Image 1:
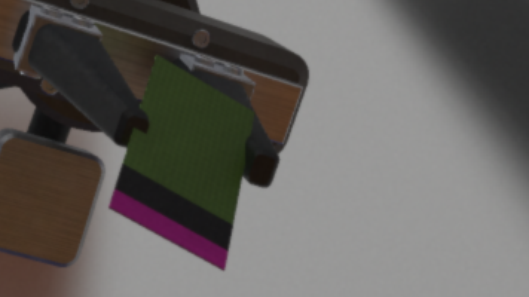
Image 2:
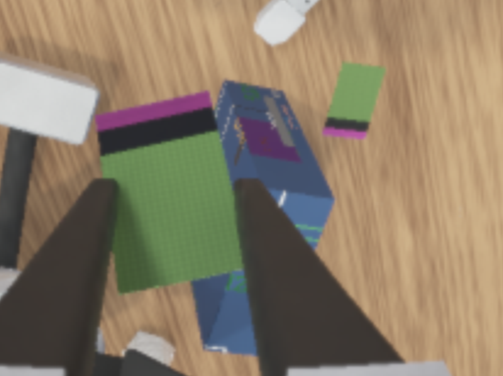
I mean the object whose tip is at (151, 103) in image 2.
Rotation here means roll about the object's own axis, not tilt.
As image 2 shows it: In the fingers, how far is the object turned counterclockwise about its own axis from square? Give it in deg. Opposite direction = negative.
9.0
